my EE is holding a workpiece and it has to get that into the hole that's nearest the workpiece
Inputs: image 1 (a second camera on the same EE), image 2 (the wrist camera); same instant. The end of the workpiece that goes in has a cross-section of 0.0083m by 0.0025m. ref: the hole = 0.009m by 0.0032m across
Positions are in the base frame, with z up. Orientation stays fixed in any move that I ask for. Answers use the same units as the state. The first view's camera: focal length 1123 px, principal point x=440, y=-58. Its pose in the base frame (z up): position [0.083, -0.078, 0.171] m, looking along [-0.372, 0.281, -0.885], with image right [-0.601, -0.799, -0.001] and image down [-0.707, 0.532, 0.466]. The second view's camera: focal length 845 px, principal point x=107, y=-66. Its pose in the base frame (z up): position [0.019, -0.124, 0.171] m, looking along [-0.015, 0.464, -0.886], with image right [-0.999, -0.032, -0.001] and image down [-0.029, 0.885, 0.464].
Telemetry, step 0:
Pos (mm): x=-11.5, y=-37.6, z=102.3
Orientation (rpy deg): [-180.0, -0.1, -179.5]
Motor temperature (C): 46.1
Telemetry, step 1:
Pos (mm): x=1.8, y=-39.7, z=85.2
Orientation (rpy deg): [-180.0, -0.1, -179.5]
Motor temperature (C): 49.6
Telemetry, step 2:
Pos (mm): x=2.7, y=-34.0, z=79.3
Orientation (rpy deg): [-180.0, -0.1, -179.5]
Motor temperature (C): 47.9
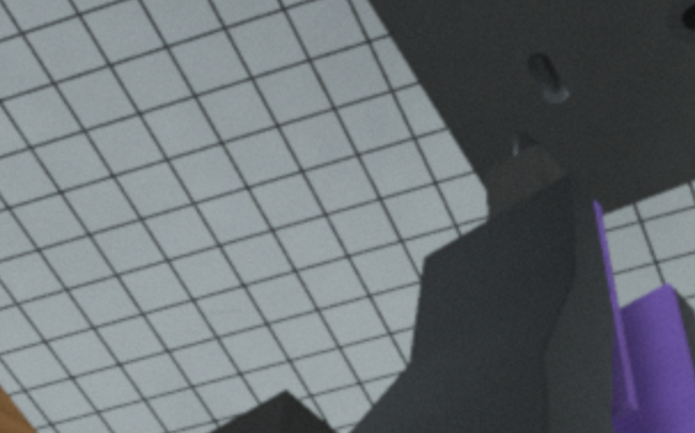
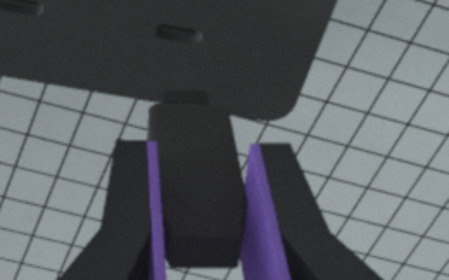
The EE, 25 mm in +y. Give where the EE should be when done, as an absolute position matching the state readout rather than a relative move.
x=2.7, y=-9.0, z=79.3
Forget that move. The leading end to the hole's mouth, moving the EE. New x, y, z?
x=2.9, y=-37.4, z=65.8
